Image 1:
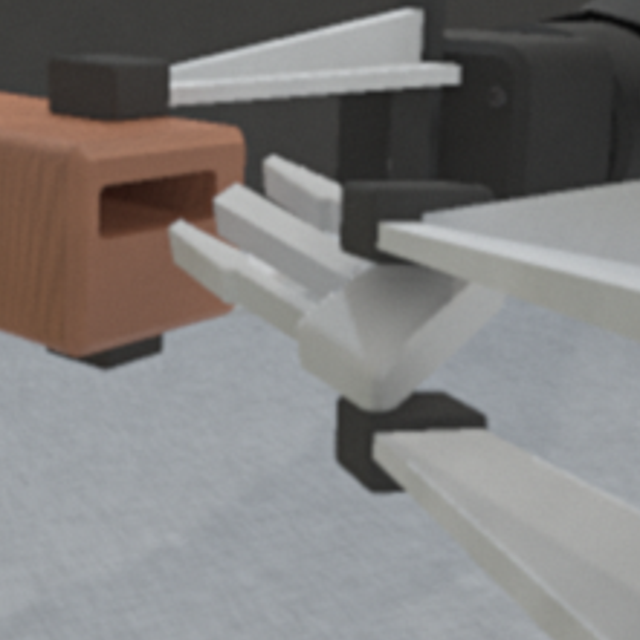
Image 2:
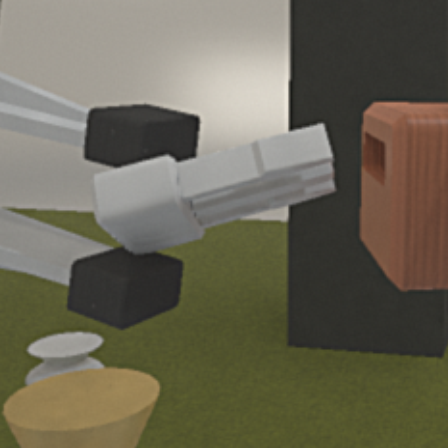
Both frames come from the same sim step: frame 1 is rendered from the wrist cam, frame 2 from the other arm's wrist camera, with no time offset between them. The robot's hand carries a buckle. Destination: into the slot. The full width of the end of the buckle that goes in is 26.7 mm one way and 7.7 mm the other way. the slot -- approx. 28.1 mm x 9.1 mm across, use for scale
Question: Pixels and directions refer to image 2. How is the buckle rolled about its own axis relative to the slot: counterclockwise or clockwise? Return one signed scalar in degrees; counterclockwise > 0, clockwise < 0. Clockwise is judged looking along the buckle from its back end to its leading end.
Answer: +27

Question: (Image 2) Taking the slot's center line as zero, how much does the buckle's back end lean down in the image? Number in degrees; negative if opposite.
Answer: +15

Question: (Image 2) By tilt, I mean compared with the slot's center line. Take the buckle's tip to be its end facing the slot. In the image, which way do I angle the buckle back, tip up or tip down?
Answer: Tip down

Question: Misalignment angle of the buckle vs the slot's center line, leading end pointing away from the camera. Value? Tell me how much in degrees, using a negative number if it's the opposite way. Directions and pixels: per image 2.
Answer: -3

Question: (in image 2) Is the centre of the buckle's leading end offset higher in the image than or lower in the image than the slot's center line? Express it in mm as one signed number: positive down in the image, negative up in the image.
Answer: +0.4

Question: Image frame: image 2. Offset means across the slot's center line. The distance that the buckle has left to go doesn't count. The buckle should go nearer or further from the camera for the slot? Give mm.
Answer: Further, 4.6 mm.

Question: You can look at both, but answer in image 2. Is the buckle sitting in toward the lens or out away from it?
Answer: in

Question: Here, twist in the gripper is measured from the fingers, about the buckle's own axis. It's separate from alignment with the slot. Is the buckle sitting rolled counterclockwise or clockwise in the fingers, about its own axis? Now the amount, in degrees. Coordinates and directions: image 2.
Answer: 32 degrees counterclockwise
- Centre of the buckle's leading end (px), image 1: (225, 208)
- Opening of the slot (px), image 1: (160, 203)
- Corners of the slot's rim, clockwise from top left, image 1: (98, 185), (217, 168), (216, 218), (97, 241)
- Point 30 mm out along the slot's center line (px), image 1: (301, 232)
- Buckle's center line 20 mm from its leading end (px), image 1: (314, 260)
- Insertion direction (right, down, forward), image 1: [-0.77, -0.12, 0.63]
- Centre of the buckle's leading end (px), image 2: (329, 159)
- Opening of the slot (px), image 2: (373, 157)
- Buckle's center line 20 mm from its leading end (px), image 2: (237, 184)
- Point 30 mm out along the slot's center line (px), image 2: (236, 157)
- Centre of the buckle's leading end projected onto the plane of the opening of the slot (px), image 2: (377, 158)
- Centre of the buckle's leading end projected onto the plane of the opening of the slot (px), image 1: (179, 199)
